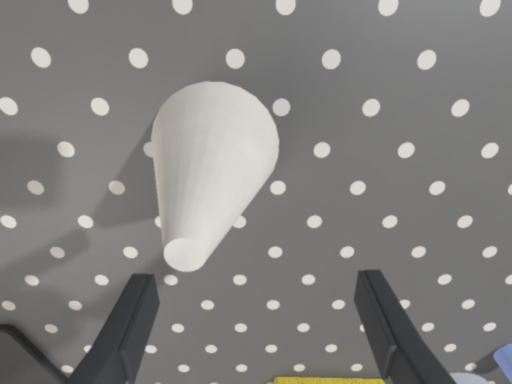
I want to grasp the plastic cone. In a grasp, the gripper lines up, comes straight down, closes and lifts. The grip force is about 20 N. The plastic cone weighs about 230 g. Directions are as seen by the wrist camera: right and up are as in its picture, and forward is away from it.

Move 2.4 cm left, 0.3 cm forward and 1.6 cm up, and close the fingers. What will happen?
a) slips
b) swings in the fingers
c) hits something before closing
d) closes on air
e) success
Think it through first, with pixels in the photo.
Open fingertips: [98, 245] and [291, 242]
Their height above the table: 10.6 cm
Way in: clear.
The fingers overlap it by 0.8 cm from their tips.
Width at the pads: 1.9 cm
Once gripped, the pads press on it about 15° from head-on.
Weight: about 230 g
Center of mass: [209, 167], 0.1 cm horizontally from the middle of where it's gripped
The pads can hold that.
Answer: e

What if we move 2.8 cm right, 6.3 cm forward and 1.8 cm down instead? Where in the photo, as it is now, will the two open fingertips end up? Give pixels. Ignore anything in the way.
[241, 288] and [372, 286]

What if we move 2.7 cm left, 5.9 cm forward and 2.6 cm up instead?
[140, 209] and [274, 207]

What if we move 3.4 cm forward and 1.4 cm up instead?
[178, 238] and [334, 235]

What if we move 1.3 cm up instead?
[157, 254] and [355, 250]
